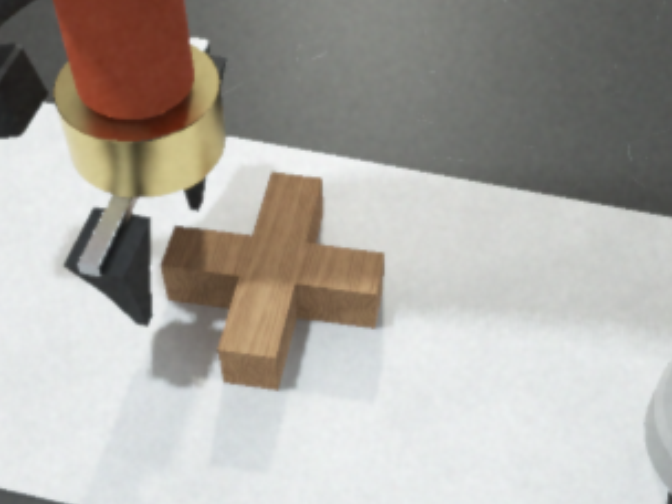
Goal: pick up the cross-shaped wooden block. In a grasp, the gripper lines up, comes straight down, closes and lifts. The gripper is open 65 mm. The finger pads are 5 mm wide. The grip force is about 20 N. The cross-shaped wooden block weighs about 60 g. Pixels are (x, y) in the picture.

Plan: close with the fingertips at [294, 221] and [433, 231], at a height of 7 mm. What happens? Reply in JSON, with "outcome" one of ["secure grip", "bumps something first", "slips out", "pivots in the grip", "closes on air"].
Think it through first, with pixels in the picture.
Way in: a finger hits the cross-shaped wooden block at [292, 200].
Answer: {"outcome": "bumps something first"}
